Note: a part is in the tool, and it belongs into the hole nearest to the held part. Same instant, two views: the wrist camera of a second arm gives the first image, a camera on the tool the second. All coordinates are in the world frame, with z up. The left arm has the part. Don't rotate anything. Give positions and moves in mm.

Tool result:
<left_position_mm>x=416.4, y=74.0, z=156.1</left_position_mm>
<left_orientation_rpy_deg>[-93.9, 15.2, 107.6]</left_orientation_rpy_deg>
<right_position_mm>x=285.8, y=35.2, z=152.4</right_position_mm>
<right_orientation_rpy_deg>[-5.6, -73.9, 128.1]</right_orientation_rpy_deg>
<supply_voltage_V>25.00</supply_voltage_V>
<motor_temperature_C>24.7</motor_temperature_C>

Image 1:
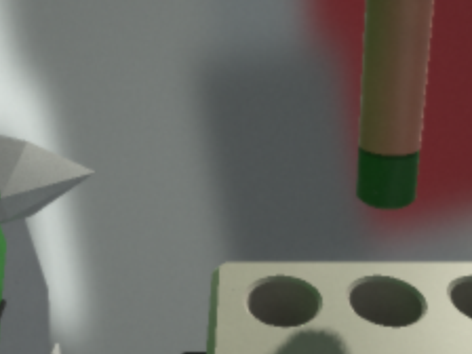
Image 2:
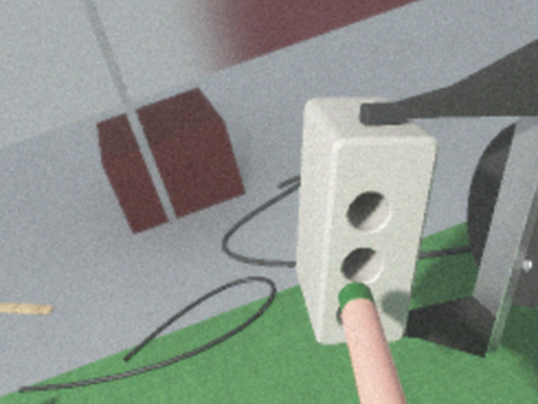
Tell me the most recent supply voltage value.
25.00 V
